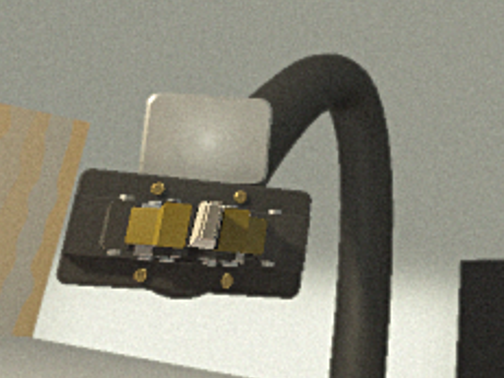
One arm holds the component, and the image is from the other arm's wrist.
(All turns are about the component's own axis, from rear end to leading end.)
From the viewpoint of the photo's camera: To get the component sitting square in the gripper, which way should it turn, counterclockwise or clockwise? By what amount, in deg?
counterclockwise, 5°
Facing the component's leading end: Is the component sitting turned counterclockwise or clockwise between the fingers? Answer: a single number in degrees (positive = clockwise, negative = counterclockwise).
+5
